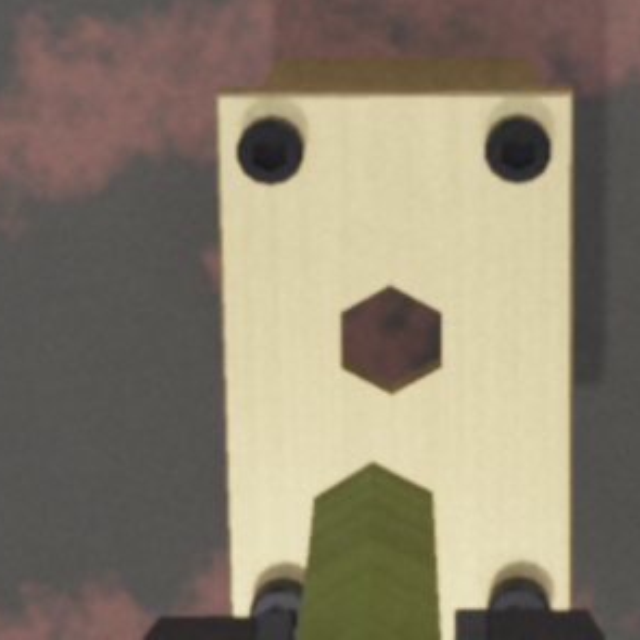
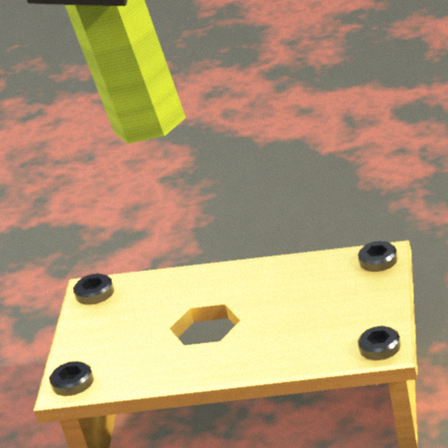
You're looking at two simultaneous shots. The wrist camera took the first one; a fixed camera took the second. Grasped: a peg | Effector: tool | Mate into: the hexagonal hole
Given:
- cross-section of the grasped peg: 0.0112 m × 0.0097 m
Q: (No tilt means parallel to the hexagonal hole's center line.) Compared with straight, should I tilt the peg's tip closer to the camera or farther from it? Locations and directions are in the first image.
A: Closer to the camera.
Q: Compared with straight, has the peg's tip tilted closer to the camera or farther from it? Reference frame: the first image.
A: Farther from the camera.
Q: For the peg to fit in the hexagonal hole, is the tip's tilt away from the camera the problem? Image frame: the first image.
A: Yes
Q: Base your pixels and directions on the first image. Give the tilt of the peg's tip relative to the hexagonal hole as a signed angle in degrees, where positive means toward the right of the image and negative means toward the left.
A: -2°
